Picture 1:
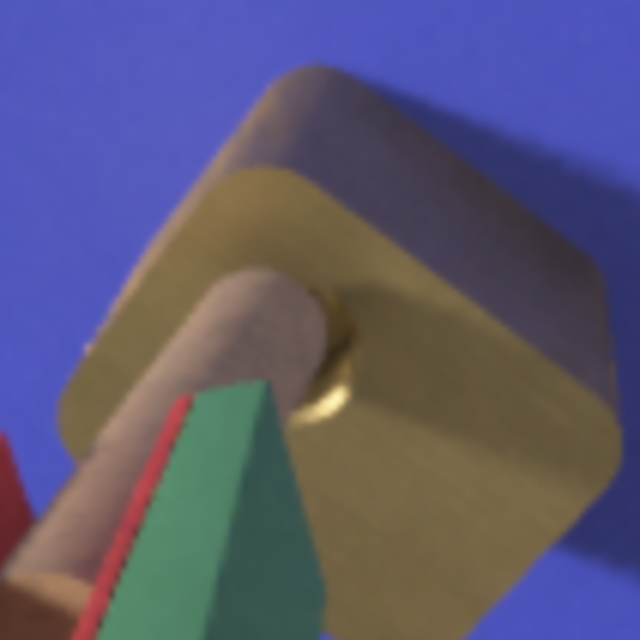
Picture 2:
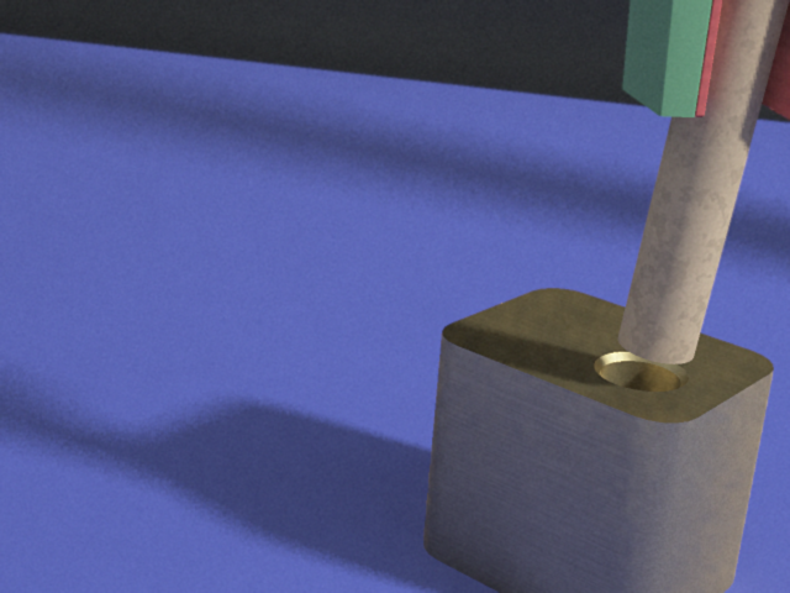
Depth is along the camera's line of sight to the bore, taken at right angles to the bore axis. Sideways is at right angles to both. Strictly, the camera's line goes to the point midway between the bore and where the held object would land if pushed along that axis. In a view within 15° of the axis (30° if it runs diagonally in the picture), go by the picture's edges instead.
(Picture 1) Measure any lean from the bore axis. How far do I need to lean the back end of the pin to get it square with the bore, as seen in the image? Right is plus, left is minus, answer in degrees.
5°
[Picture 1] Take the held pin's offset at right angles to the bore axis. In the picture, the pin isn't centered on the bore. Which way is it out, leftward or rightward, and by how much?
Leftward, 3 mm
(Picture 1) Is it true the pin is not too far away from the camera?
Yes
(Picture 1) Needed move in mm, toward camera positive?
-4 mm
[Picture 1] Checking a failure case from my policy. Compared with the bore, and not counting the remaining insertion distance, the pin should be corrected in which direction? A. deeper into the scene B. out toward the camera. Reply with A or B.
A
